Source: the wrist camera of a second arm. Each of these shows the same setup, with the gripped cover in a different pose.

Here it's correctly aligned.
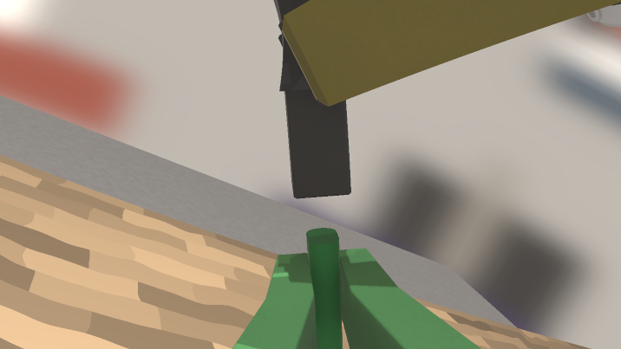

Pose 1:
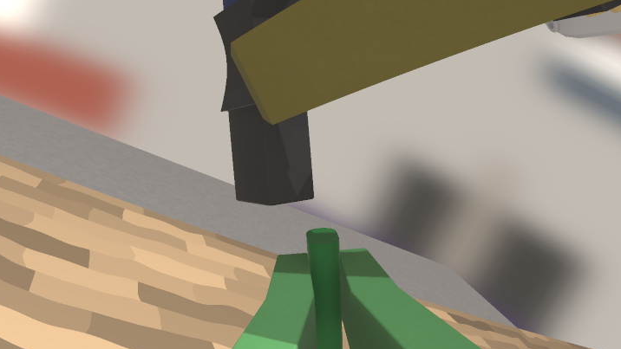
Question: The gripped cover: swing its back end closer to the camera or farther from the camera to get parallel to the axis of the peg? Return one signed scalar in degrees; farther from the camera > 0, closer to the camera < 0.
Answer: -6
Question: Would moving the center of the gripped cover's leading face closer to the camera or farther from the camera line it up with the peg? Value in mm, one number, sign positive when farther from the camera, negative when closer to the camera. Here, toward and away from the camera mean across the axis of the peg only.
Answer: -4.5
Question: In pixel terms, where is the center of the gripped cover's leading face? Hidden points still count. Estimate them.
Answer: (273, 199)
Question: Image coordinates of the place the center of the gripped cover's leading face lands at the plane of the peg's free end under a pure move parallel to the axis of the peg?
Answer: (276, 232)

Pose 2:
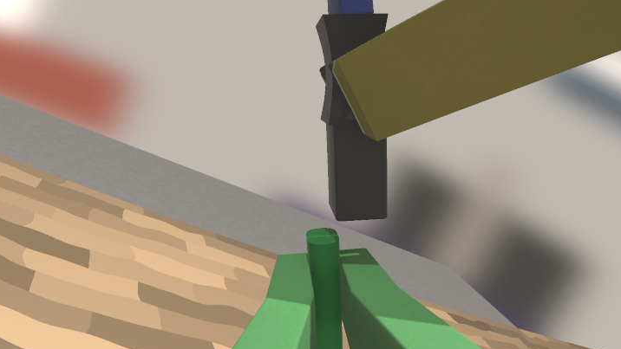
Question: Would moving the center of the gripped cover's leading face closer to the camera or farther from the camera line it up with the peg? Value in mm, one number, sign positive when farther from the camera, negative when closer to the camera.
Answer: -8.2
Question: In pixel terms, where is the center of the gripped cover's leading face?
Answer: (356, 211)
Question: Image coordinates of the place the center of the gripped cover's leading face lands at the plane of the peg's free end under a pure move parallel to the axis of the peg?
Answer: (356, 222)

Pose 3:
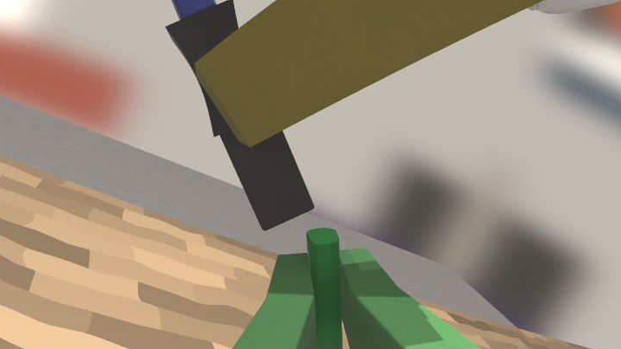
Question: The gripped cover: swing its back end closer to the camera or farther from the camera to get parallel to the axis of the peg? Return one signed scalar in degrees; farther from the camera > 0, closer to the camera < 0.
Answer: 2
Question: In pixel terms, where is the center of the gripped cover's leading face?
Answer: (283, 211)
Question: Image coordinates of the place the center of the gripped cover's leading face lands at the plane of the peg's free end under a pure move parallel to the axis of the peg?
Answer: (285, 238)
